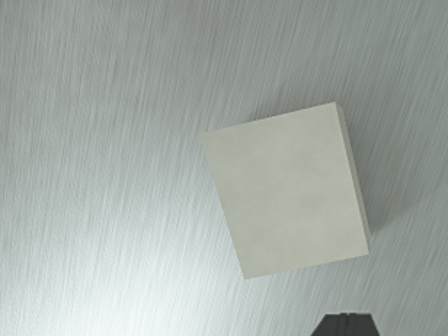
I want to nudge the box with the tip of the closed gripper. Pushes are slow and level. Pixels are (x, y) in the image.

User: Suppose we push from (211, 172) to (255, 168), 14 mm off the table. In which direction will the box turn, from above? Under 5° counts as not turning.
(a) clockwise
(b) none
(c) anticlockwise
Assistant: a
